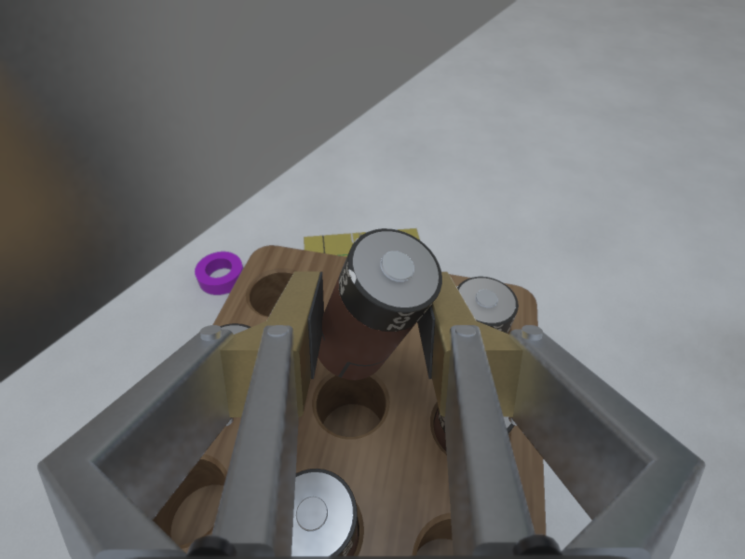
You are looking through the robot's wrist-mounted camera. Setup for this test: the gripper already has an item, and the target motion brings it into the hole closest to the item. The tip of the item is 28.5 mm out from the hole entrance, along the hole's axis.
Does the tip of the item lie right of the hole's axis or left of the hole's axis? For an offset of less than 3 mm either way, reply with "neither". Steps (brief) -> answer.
Tip at (351, 344), hole at (351, 401)
Gap along the axis ≈ 28.5 mm
Pushed straight in, it lands at (352, 384)
Its miss has a component of 1.8 px right
Scale that way ≈ 2.56 px/mm
Offset = 1.8 / 2.56 = 0.7 mm
Answer: neither
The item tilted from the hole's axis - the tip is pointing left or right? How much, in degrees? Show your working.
Tip at (351, 344)
50 mm back along its center line: (396, 267)
If it were straight, that would be at (347, 240)
The difference has a component of 47.2 px right
At about 3.79 px/mm, that's 47.2 / 3.79 = 12.5 mm
Its top leans asin(12.5 / 50) = 14° that way, so its tip points left
Answer: Left, 14 deg
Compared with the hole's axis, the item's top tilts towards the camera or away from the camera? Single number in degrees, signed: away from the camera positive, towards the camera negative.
-10
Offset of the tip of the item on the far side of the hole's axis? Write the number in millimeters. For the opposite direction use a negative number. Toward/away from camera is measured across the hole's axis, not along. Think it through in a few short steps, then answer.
Tip at (351, 344), hole at (351, 401)
Gap along the axis ≈ 28.5 mm
Pushed straight in, it lands at (352, 384)
Its miss has a component of 17.0 px away from the camera
Scale that way ≈ 2.34 px/mm
Offset = 17.0 / 2.34 = 7.3 mm
Answer: 7.3
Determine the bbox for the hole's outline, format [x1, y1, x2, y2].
[316, 370, 386, 435]
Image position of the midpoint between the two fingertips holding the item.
(371, 297)
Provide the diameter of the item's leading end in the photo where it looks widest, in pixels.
74 px
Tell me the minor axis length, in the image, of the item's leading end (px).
66 px
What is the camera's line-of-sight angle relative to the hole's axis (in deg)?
26 deg
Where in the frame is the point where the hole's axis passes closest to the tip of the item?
(349, 362)
